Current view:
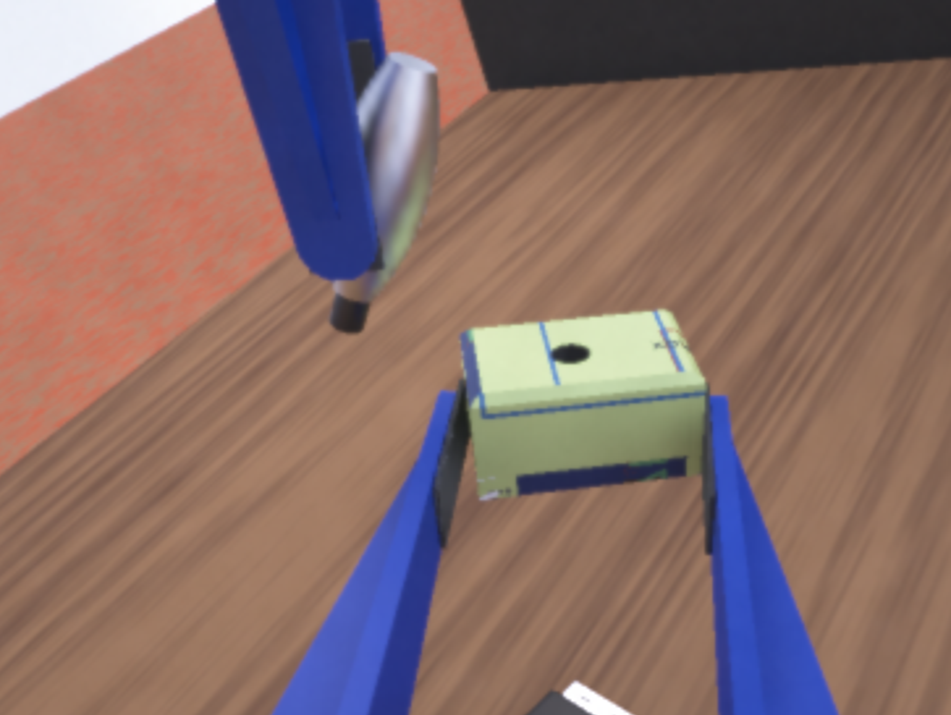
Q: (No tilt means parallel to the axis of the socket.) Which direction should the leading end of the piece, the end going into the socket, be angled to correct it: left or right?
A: right
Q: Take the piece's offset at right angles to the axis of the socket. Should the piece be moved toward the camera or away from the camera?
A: toward the camera
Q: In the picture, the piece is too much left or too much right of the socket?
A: Too much left
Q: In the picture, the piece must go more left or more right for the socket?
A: More right
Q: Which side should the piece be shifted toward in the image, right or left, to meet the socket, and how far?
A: Right, 29.5 mm
